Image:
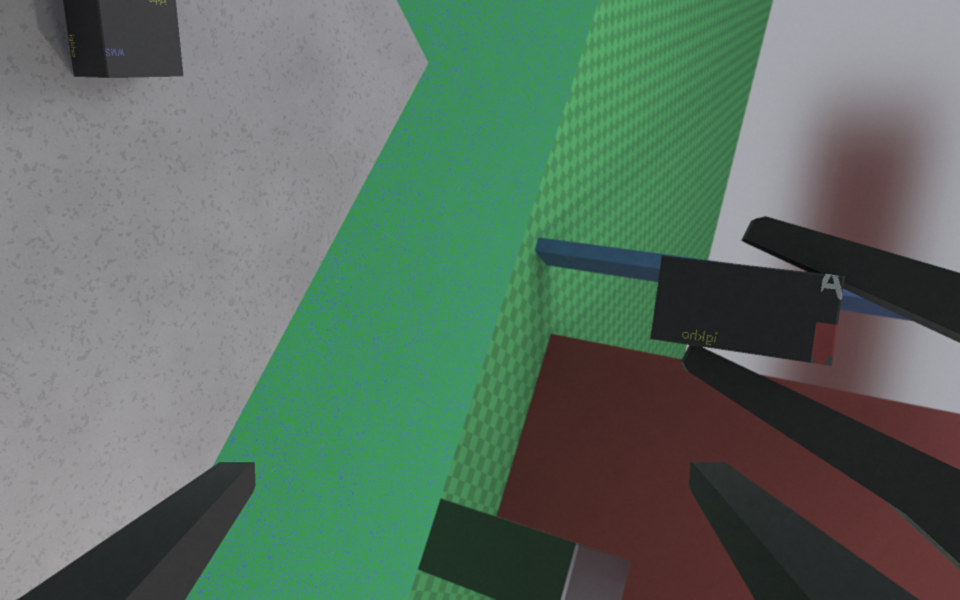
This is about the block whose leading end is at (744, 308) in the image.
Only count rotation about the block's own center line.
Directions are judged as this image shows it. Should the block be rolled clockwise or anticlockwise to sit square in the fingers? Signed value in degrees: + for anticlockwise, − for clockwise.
-18

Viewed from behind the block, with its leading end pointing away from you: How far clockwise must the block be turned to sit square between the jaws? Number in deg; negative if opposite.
-18

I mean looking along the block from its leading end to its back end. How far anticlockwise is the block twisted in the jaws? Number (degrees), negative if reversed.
18
